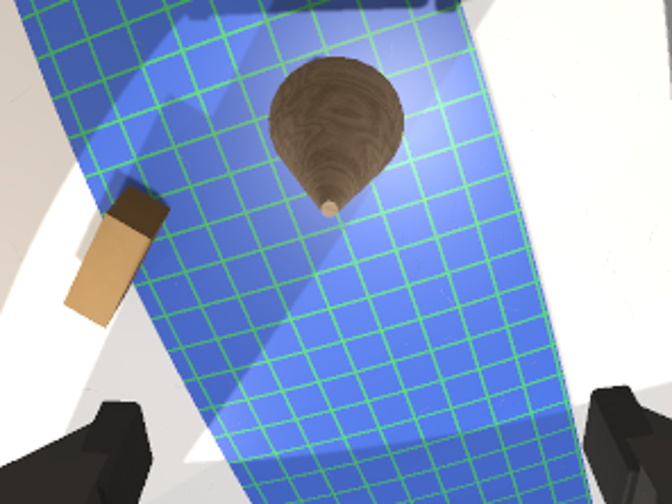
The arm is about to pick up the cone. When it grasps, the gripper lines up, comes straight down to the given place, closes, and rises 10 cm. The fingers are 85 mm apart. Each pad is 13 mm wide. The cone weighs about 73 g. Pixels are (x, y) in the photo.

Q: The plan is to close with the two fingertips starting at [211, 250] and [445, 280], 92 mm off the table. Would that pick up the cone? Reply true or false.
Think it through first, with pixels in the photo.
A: Way in: clear.
Between the pads: nothing. They close 15 mm to the side of it.
Answer: false
